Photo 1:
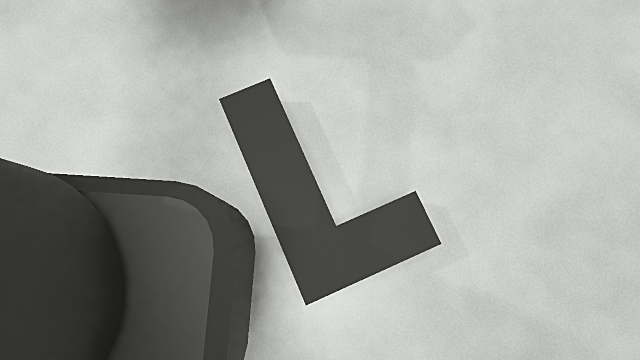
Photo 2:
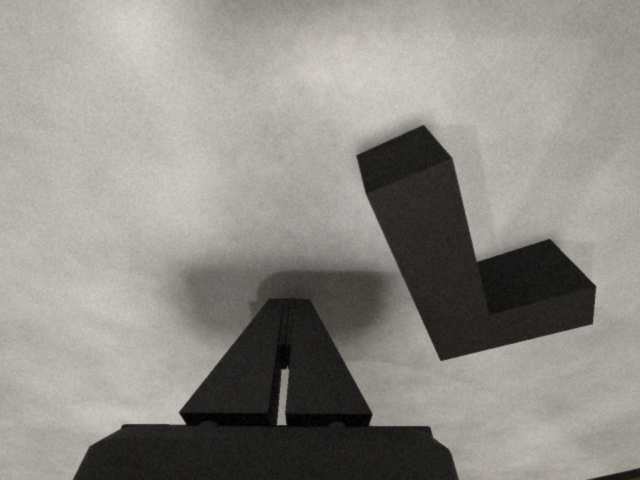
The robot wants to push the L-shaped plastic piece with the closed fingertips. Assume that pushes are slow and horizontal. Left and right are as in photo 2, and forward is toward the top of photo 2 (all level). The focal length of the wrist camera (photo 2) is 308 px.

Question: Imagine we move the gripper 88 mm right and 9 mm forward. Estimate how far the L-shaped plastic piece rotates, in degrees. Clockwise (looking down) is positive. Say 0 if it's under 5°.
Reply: -44

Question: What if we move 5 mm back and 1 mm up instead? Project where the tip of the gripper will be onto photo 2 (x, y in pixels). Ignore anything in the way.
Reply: [290, 318]

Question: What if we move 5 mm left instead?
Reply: [280, 310]

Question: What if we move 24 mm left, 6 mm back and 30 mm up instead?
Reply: [222, 383]
